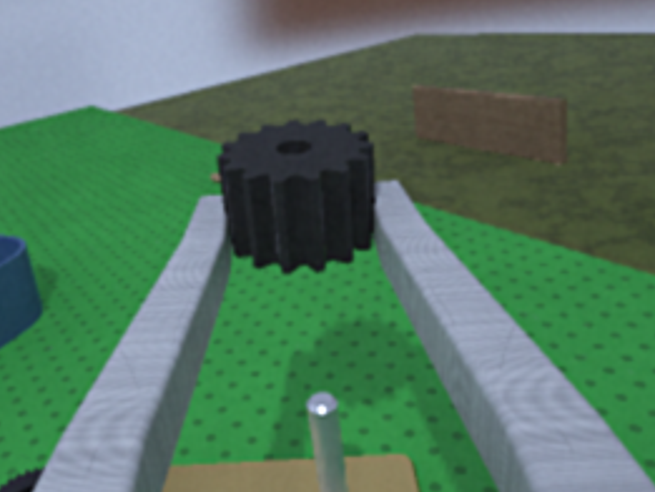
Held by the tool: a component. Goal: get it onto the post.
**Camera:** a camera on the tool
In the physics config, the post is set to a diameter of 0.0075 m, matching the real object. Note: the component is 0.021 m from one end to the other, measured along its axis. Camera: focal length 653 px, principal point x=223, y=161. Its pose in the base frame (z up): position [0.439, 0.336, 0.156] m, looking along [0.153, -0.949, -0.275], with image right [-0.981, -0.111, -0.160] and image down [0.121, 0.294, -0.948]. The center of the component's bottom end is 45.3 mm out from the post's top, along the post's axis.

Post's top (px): x=321, y=399
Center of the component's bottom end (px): x=301, y=232
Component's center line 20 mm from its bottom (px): x=294, y=151
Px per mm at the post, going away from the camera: 2.6
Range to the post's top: 17.3 cm
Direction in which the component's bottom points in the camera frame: [0.12, 0.91, 0.40]
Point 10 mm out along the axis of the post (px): x=316, y=364
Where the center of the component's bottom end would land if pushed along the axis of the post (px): x=324, y=403
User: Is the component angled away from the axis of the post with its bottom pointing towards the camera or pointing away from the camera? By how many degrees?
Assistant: Away, 7°
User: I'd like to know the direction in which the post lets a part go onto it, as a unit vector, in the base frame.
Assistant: [0.00, 0.00, -1.00]
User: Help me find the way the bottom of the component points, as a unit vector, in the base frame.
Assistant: [0.05, -0.12, -0.99]
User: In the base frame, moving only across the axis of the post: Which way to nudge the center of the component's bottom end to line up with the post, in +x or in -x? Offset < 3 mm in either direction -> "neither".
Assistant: neither
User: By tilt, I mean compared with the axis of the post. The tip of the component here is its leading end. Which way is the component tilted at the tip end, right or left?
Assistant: Left
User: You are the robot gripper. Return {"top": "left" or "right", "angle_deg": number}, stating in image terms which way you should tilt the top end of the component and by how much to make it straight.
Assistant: {"top": "left", "angle_deg": 2}
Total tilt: 8°
